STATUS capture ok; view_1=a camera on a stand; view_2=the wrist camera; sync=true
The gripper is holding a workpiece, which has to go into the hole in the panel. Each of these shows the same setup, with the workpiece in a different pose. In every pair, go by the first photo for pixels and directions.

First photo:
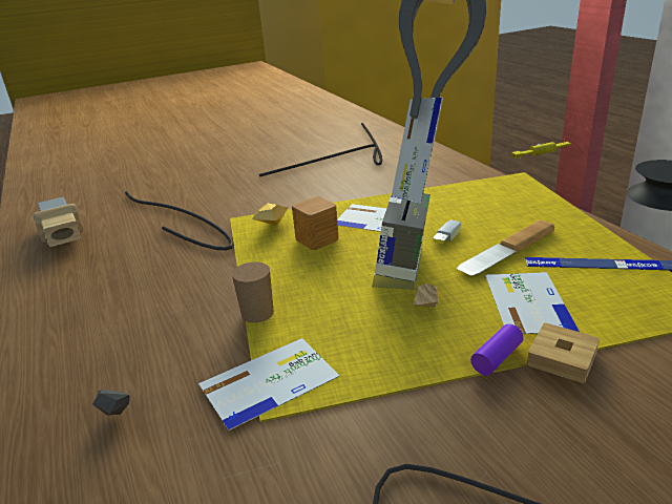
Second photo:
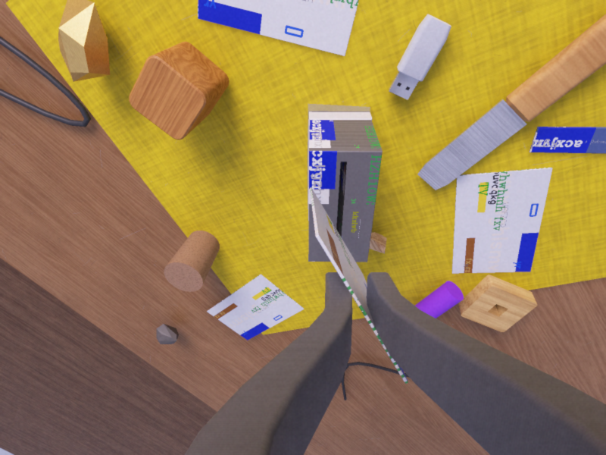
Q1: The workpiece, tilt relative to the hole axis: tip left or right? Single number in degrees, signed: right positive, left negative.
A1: -2
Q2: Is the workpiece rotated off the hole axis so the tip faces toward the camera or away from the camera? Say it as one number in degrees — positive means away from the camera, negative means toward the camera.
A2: -22
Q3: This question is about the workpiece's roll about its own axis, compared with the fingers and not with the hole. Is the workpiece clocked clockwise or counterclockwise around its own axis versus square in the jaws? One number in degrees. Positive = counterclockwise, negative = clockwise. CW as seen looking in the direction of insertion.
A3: +31
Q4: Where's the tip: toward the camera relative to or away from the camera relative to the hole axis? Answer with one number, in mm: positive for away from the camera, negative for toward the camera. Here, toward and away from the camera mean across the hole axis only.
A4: -7.2
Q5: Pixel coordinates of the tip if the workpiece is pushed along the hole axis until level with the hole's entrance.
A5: (404, 209)

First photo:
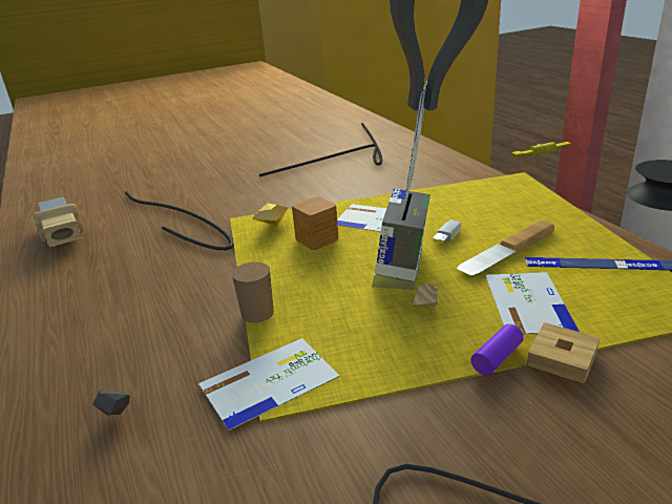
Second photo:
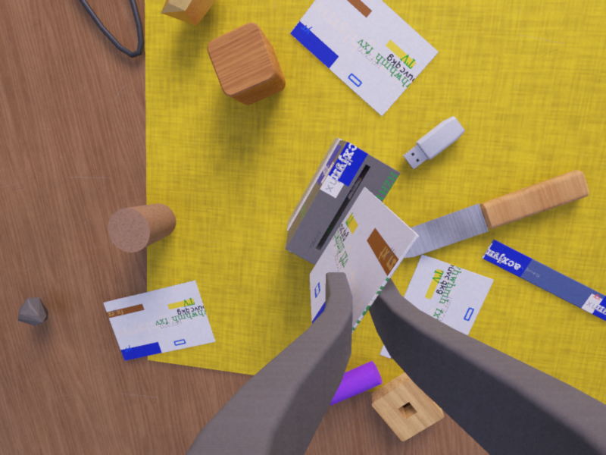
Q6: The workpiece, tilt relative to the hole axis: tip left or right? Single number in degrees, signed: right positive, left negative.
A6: 0
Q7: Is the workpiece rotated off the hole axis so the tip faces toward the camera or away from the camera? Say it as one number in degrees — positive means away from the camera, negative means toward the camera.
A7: 0
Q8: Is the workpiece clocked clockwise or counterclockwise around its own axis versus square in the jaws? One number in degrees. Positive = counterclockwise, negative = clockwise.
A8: -30
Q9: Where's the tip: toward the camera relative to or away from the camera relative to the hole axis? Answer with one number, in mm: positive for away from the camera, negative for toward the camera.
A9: -9.0
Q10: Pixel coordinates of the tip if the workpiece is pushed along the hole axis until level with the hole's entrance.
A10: (405, 210)

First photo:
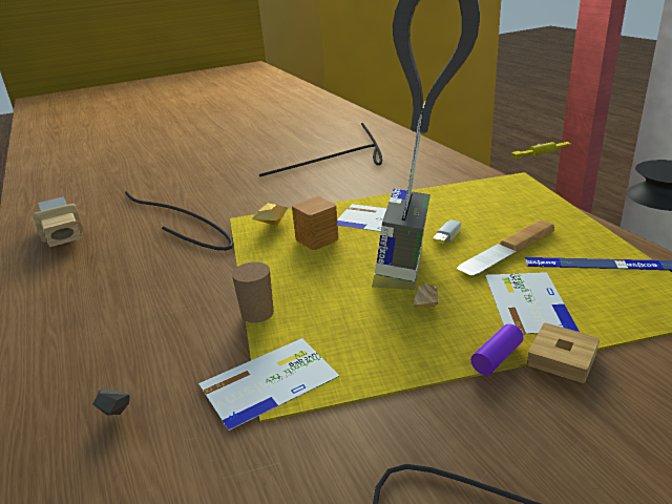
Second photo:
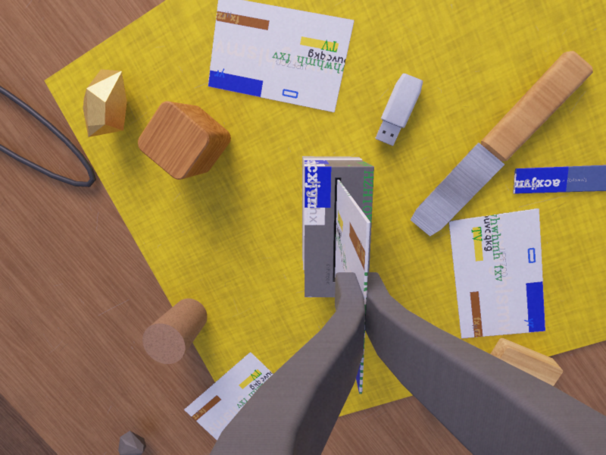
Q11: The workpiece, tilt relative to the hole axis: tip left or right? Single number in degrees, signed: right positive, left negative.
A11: 0
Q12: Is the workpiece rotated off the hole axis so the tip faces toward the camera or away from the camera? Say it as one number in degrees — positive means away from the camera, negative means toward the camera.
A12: 0
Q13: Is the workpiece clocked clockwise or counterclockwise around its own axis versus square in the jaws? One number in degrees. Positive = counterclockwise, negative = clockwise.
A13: 0
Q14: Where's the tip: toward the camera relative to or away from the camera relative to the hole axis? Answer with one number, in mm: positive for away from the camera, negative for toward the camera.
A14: 0.0
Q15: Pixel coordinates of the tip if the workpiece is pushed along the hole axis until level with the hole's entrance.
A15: (407, 206)

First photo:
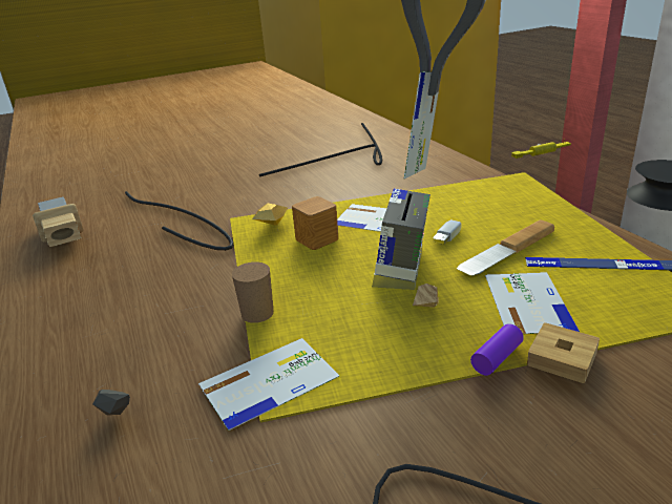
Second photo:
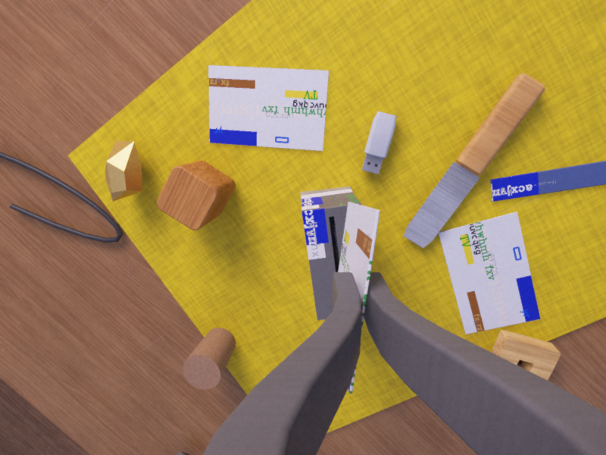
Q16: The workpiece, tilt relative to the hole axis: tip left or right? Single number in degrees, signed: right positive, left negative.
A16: 0
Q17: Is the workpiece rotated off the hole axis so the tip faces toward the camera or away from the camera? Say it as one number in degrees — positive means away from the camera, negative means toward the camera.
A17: -10
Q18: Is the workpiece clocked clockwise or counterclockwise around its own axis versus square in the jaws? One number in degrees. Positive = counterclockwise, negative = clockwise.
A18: -8
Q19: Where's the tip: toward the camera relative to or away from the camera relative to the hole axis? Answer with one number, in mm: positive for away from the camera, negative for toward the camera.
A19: +14.1
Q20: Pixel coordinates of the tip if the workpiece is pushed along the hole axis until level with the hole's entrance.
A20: (410, 200)

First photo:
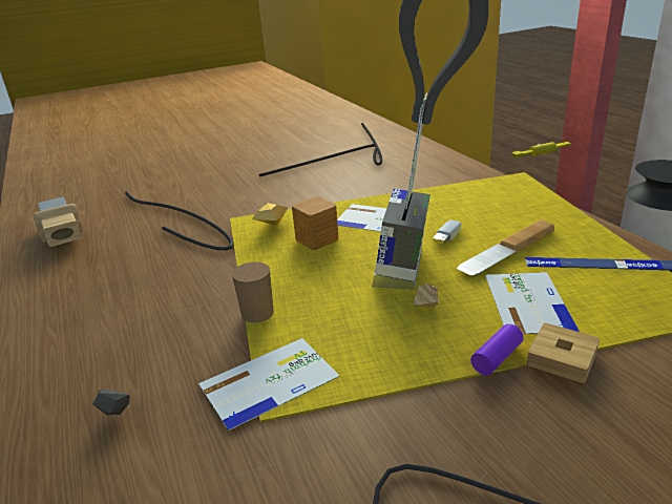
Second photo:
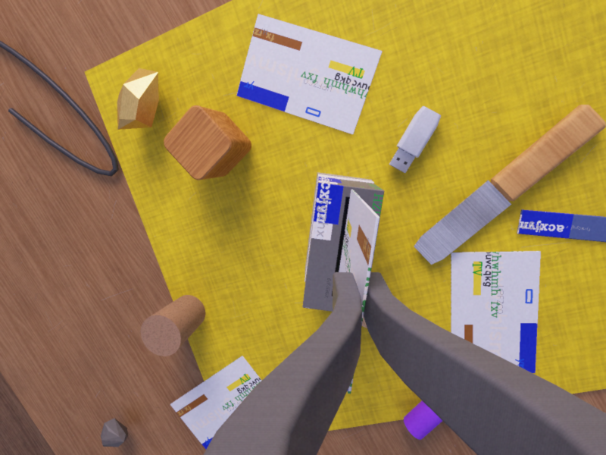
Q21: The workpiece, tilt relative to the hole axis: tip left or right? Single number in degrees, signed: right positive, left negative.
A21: 0
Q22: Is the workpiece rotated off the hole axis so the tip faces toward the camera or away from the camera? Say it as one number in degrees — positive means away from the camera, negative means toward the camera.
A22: -2
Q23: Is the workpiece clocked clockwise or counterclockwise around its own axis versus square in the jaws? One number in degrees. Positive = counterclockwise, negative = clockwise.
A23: -7
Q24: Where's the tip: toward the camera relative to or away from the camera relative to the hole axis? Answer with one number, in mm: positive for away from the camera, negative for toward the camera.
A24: +5.7
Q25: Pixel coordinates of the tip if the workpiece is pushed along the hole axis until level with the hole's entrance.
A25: (408, 203)

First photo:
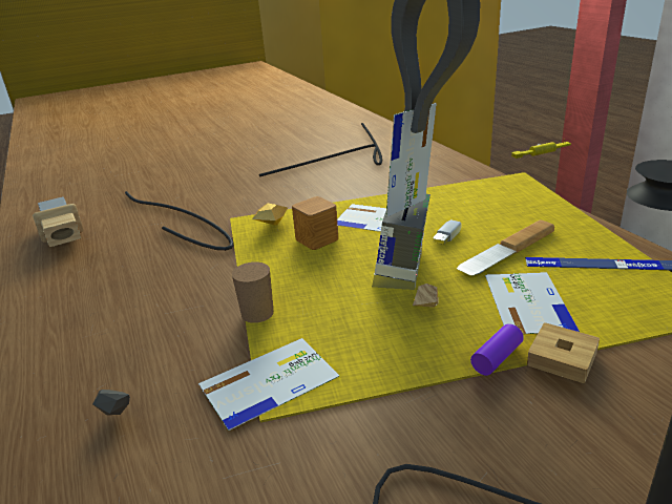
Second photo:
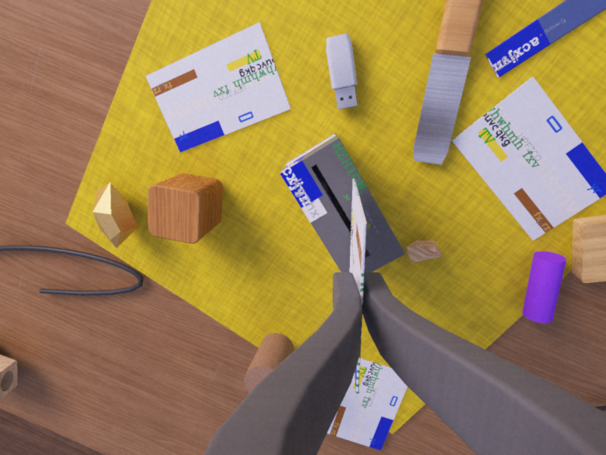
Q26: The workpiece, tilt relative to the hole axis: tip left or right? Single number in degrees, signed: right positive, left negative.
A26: +3
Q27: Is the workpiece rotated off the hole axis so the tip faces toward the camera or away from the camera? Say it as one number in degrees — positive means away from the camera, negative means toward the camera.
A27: -2
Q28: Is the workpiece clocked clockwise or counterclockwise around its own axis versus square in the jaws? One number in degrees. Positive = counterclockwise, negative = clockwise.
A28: 0
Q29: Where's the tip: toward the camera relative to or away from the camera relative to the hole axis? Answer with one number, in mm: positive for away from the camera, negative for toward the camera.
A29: -10.3
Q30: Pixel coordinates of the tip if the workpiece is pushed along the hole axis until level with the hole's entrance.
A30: (405, 211)
